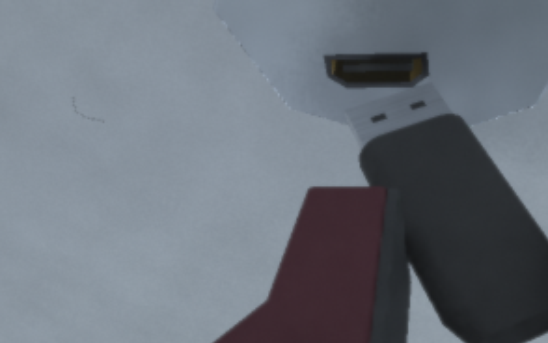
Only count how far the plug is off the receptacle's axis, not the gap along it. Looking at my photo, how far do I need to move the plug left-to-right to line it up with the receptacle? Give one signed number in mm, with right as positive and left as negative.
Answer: -3 mm
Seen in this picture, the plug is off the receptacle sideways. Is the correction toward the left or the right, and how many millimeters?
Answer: Toward the left, 3 mm
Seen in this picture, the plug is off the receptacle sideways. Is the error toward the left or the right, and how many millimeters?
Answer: Toward the right, 3 mm
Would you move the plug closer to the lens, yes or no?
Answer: Yes
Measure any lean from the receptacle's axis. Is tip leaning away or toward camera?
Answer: away
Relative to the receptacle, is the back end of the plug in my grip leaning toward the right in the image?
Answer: Yes
